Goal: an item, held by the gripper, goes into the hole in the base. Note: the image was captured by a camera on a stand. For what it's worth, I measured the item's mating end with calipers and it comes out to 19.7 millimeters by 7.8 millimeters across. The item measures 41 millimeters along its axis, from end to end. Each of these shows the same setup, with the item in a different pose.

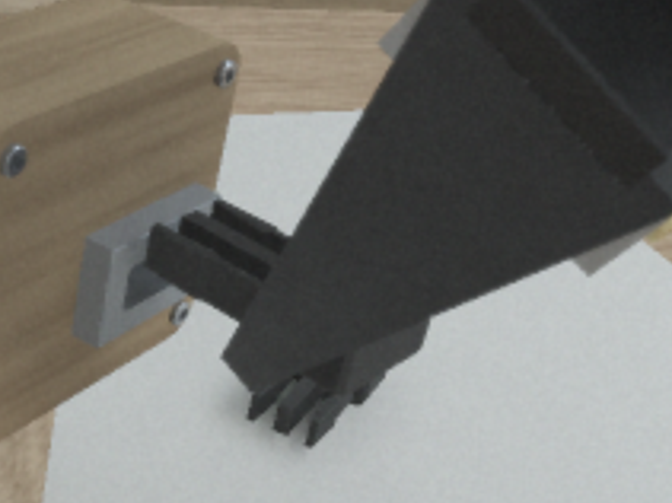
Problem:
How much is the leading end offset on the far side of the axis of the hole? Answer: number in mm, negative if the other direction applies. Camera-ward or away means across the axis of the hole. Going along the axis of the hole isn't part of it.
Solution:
-4

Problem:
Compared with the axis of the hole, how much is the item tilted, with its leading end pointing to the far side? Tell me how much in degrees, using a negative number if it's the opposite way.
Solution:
4

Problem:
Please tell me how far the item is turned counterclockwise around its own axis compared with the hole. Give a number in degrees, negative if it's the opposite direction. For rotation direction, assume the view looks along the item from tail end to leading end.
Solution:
-1

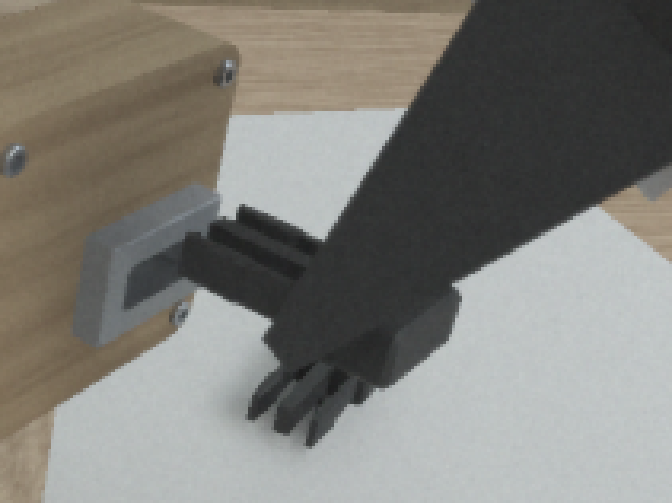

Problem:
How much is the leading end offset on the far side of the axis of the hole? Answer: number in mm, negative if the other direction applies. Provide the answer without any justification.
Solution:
5

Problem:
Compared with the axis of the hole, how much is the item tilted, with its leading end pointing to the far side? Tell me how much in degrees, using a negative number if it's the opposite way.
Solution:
0

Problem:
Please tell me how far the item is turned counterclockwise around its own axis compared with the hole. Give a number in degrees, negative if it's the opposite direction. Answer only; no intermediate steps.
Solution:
0

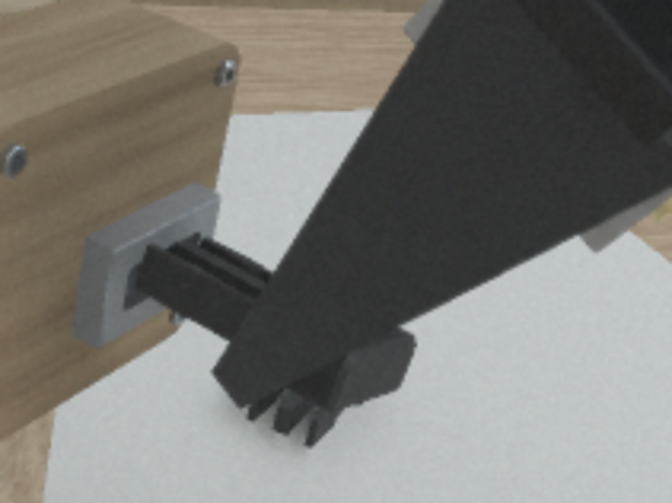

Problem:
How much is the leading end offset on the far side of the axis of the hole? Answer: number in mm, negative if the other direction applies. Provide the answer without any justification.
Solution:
0

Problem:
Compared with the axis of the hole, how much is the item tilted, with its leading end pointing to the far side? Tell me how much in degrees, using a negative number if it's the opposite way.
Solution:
3

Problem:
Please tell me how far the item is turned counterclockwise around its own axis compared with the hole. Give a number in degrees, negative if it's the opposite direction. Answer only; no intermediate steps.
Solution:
-13

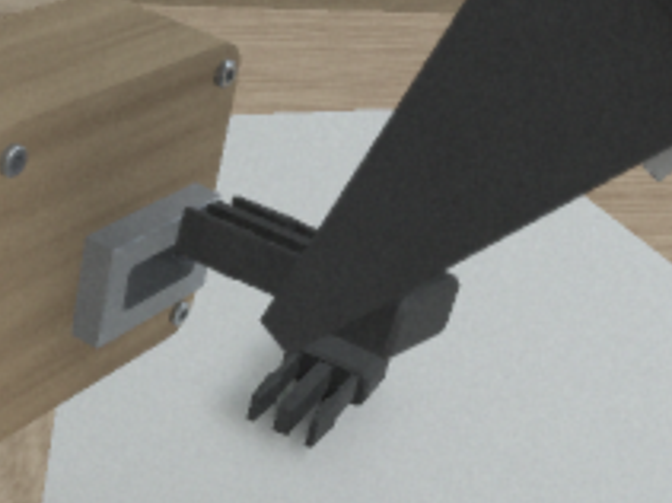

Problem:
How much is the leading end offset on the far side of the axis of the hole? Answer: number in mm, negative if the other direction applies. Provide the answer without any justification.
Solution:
2

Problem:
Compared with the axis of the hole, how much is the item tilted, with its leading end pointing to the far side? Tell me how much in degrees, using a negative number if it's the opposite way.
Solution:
0

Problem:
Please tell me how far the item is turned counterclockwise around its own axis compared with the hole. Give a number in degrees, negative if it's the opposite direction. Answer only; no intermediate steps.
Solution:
-11

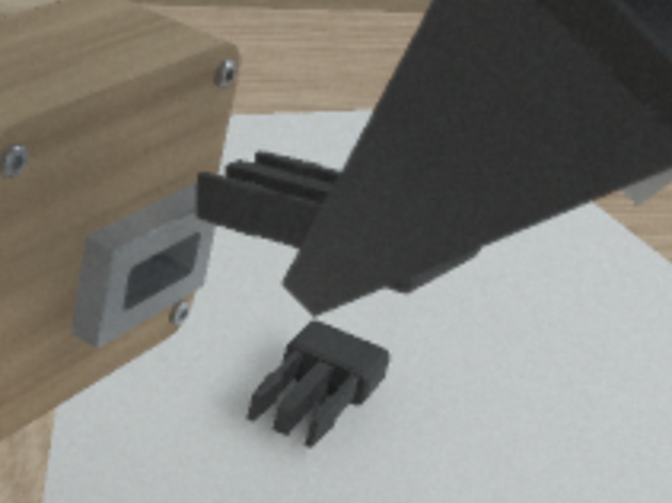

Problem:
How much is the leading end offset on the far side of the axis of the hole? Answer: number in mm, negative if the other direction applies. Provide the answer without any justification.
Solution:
1

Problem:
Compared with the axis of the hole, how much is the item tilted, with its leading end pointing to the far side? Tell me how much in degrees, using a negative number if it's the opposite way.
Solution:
9

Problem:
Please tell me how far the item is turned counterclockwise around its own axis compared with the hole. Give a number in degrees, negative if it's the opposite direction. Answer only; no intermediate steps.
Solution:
-2

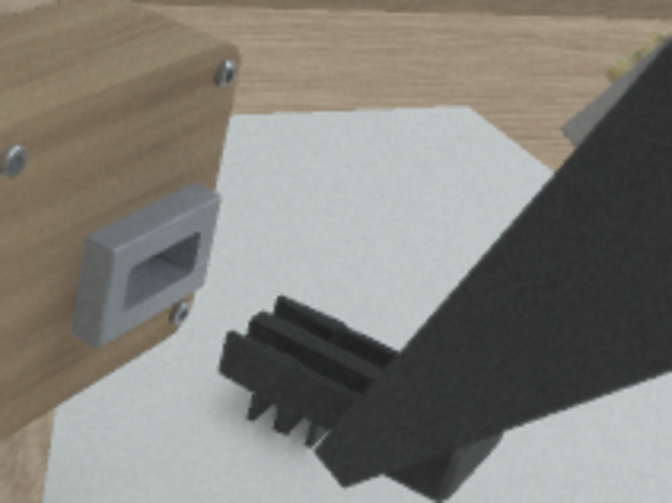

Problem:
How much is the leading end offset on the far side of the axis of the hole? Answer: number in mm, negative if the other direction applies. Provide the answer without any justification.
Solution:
2

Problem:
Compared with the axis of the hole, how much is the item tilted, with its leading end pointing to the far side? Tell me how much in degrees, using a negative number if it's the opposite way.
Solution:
-2

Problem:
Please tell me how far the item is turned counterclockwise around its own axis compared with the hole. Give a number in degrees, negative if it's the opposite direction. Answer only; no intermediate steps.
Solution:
0

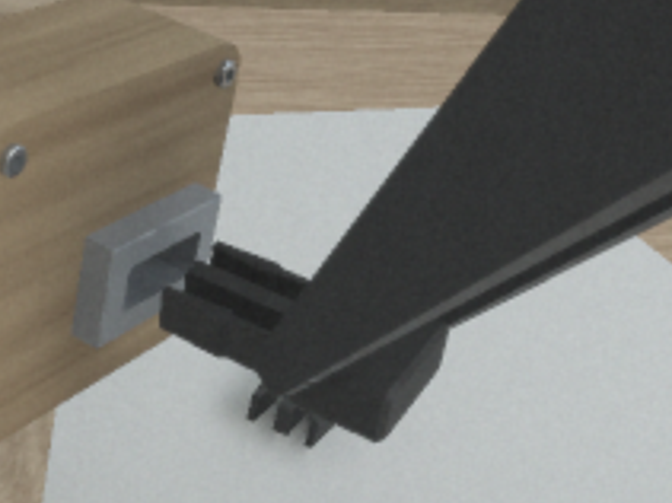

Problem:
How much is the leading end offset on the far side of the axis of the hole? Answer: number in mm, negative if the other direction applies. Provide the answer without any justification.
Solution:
0

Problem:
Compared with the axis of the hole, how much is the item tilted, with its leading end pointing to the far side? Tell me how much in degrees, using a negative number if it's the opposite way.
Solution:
-4

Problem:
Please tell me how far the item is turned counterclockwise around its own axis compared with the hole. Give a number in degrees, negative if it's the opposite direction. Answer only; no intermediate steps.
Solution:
8
